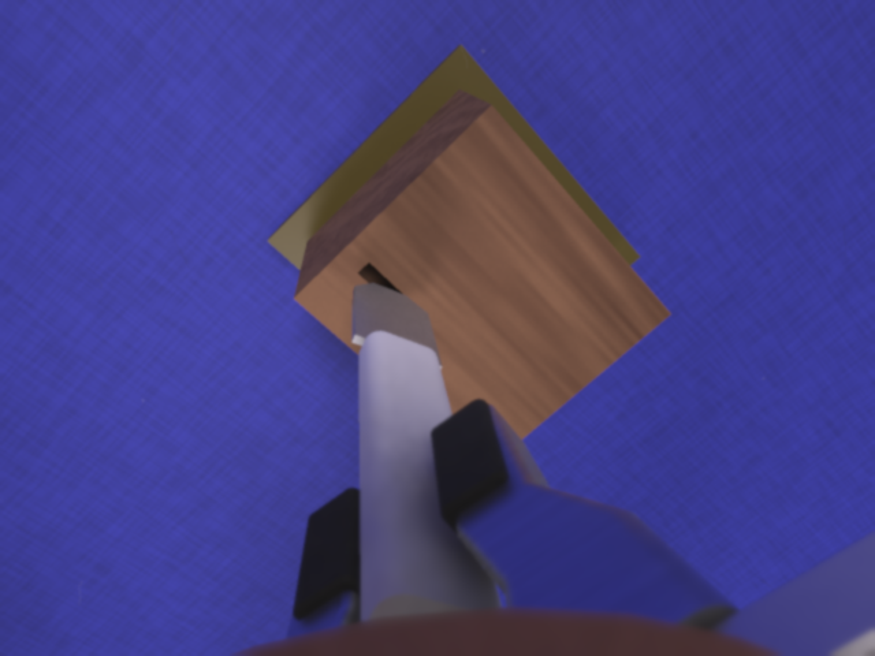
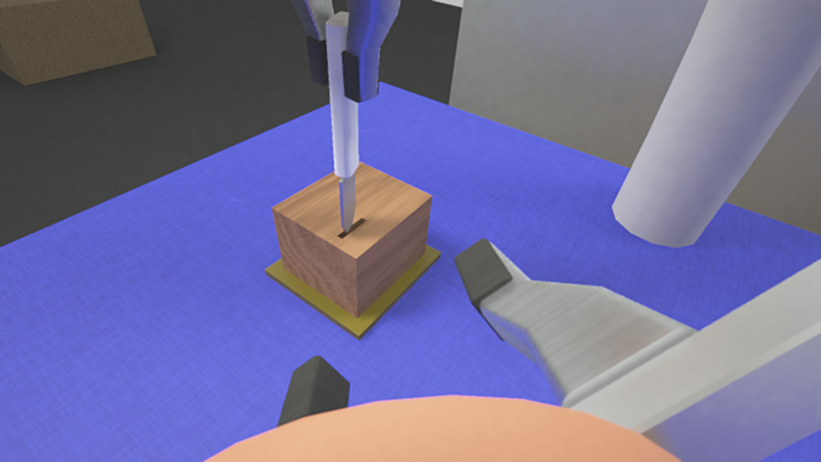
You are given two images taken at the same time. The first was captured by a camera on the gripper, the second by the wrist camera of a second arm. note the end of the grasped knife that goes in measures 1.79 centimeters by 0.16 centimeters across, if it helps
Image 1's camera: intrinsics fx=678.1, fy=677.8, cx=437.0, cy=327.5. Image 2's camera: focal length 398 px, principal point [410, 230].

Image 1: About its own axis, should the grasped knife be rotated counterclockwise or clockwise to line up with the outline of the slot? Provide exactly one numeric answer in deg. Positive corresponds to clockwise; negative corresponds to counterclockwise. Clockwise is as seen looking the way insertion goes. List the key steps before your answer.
Across its tip, its midline runs from [372, 284] to [405, 296]
Matched to the slot, that would run from [376, 278] to [401, 302]
So it's rolled about 22° counterclockwise
=> 22

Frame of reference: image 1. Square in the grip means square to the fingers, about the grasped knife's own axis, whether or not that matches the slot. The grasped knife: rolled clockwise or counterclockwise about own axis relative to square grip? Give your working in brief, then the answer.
Across its tip, its midline runs from [372, 284] to [405, 296]
Square in the fingers, that would run from [378, 277] to [400, 303]
So it's rolled about 29° counterclockwise
=> Counterclockwise

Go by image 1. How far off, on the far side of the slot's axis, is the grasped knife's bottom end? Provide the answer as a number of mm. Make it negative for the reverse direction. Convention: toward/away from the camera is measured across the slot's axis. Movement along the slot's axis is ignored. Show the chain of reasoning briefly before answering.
Image 1: tip at [389, 290], slot at [393, 295]
Image 2: tip at [349, 227], slot at [352, 228]
Let g be the gap along the axis, d the offset away from image 1's camera, and s the offset to the right in image 1
s ≈ -0.8 mm
In image 1 it looks -1.3 mm out along the axis: 0.35 g + 0.94 d + 0.01 s = -1.3
In image 2 it looks 0.1 mm out along the axis: 0.75 g + 0.11 d + 0.65 s = 0.1
Solving: g = 1.1 mm, d = -1.8 mm
=> -1.8
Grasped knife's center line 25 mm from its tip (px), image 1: [394, 332]
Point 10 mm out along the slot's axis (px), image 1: [395, 311]
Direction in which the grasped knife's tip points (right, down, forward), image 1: [-0.11, -0.39, 0.91]
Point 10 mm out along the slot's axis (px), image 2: [351, 213]
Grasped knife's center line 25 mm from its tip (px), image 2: [347, 190]
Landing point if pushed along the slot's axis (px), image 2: [349, 229]
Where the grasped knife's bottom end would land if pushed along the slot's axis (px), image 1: [389, 289]
